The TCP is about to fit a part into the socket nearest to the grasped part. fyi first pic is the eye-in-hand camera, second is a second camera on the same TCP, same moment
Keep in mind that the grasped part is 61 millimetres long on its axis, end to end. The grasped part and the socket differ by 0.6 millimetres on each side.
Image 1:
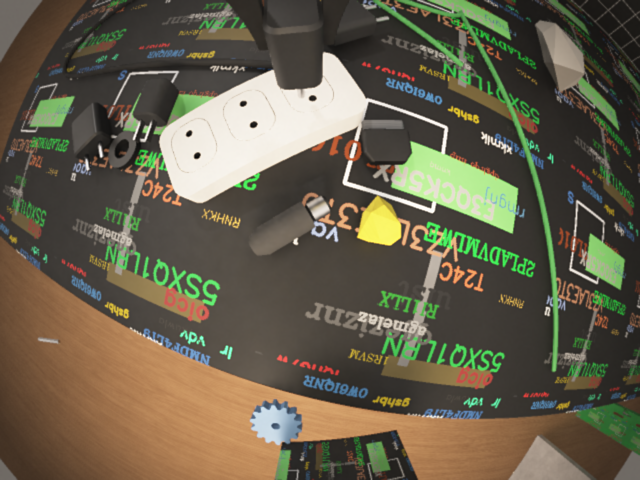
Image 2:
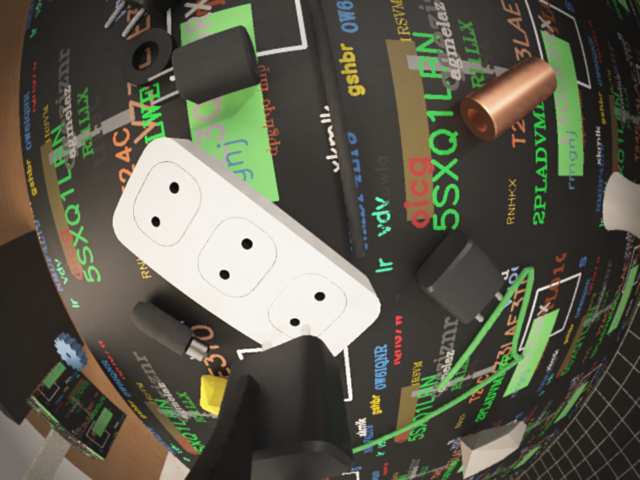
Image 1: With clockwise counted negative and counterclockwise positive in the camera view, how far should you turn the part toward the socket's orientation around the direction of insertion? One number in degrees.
+22°
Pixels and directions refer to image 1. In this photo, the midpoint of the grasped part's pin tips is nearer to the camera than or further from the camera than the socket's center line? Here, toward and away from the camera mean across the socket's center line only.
nearer
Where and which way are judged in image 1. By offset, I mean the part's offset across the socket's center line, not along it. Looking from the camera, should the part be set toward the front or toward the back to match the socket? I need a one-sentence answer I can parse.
It should be set toward the back.
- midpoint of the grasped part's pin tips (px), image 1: (300, 83)
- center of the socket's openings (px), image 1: (306, 88)
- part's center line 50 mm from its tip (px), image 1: (293, 20)
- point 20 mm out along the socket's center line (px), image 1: (304, 69)
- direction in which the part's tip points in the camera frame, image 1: [0.01, 0.01, 1.00]
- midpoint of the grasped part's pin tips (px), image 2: (286, 336)
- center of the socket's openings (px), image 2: (307, 309)
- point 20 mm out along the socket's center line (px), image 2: (307, 336)
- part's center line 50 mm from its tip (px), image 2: (279, 440)
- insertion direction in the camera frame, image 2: [-0.04, -0.34, 0.94]
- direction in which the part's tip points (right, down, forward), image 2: [-0.04, -0.34, 0.94]
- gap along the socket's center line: 17.8 mm
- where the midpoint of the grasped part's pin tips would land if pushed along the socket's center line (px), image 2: (288, 312)
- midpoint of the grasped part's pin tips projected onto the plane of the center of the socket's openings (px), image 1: (302, 99)
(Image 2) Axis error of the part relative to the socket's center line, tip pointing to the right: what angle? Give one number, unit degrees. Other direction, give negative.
0
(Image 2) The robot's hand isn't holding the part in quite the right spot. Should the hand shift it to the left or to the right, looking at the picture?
It should shift it to the right.
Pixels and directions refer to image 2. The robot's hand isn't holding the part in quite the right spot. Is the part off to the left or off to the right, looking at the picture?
It's off to the left.
